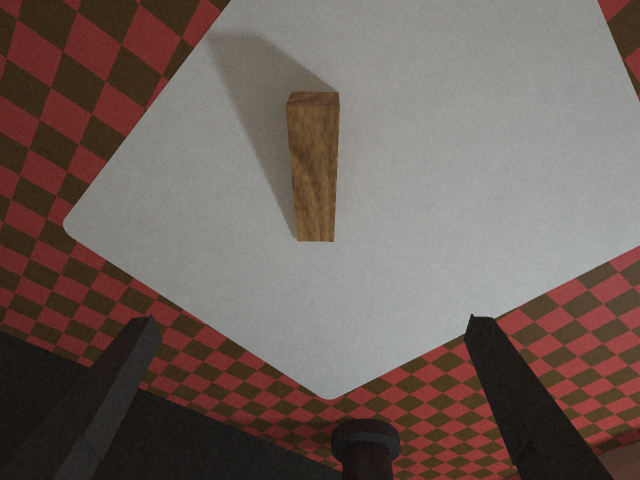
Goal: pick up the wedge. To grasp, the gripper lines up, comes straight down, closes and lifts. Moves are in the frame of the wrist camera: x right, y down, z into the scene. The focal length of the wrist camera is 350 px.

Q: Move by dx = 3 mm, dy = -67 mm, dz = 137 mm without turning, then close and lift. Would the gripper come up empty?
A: No.

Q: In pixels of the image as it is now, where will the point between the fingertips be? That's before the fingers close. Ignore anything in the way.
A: (318, 188)
